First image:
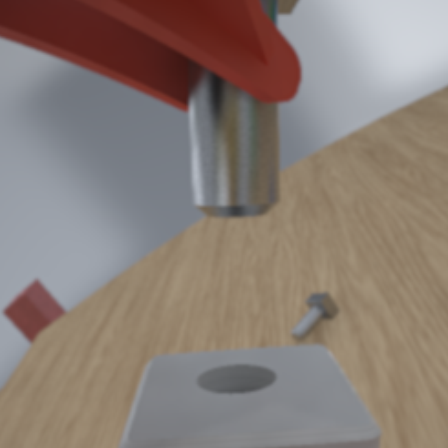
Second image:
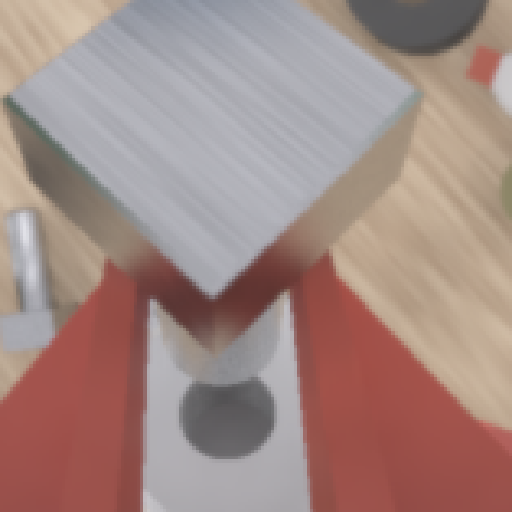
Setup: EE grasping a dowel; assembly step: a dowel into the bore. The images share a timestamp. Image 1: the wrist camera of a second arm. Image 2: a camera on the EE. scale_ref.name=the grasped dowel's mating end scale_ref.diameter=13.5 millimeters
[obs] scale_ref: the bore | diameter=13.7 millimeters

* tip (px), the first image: (236, 214)
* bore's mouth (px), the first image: (236, 378)
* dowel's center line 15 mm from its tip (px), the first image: (234, 120)
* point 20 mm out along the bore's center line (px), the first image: (229, 261)
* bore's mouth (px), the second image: (227, 413)
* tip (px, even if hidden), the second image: (221, 334)
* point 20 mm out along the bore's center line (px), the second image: (217, 366)
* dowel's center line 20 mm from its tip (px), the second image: (218, 261)
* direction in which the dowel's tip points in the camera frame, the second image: [0.01, 0.53, 0.85]
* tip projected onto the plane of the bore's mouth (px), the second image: (234, 404)
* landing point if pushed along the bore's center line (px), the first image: (245, 377)
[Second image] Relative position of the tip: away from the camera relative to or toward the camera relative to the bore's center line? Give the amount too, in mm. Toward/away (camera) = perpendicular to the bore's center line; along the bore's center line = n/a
1.1 mm away
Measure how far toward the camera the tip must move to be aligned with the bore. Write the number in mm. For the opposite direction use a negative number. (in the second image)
1.1
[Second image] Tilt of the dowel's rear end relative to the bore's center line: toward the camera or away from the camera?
toward
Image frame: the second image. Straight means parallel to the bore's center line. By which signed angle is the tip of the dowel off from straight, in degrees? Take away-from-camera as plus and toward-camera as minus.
+2°
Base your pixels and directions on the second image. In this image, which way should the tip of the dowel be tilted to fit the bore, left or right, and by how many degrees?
Right, 3 degrees
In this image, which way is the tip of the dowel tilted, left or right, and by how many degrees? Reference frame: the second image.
Left, 3 degrees
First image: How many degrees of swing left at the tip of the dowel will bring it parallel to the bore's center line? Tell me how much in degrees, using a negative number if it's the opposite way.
-1
